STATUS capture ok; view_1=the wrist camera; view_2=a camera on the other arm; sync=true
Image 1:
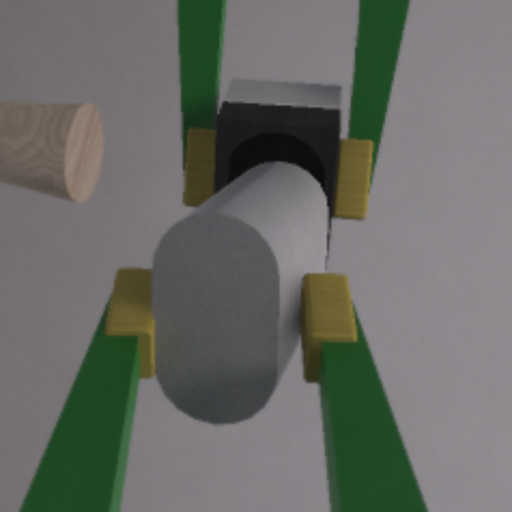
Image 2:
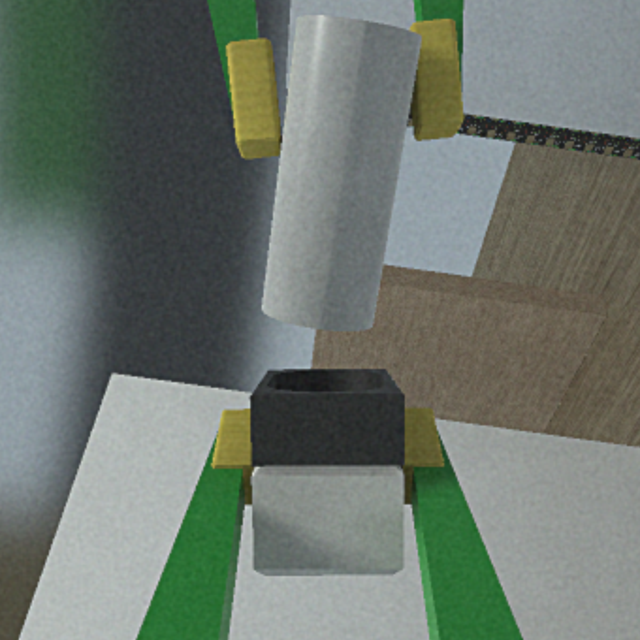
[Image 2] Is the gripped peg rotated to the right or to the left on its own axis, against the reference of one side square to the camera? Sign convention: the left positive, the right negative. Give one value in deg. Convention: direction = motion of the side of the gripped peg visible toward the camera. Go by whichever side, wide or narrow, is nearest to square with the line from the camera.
-4
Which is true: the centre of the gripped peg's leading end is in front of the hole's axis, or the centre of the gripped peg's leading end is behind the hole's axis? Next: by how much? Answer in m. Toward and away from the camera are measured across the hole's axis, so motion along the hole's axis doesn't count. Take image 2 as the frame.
Behind, 0.0014 m
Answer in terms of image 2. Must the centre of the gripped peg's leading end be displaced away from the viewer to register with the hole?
No
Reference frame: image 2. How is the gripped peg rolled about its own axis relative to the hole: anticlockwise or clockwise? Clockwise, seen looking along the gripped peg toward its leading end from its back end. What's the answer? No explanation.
Anticlockwise
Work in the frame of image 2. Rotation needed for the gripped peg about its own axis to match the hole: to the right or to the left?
Left
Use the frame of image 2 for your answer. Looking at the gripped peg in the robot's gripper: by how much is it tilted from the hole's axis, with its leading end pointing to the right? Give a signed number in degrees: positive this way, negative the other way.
-9
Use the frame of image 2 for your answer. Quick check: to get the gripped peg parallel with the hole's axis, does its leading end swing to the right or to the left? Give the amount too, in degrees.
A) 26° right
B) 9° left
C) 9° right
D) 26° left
C
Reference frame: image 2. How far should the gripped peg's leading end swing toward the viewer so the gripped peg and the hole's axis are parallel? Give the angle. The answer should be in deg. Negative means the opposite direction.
11
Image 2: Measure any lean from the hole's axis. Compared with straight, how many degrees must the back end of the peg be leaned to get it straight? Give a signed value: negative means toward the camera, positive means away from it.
+11°
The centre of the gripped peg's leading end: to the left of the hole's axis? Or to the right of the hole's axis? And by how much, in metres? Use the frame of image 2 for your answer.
Left, 0.0020 m
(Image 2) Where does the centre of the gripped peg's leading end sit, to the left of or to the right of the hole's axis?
Left
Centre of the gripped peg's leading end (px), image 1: (276, 246)
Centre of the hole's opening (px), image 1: (272, 212)
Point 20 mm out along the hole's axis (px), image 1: (265, 253)
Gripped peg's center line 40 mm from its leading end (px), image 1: (227, 307)
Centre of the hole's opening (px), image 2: (327, 379)
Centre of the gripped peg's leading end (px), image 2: (316, 307)
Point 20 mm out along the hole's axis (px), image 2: (326, 273)
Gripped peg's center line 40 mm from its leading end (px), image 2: (348, 82)
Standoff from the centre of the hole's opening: 0.0137 m
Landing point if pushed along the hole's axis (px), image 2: (316, 378)
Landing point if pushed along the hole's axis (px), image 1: (280, 219)
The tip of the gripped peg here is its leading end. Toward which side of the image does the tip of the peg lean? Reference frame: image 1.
Right
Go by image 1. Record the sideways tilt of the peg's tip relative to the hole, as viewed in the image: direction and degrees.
Right, 10°
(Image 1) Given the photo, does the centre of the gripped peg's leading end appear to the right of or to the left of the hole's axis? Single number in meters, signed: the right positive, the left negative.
0.0021
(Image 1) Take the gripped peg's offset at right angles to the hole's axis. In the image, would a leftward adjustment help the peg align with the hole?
Yes
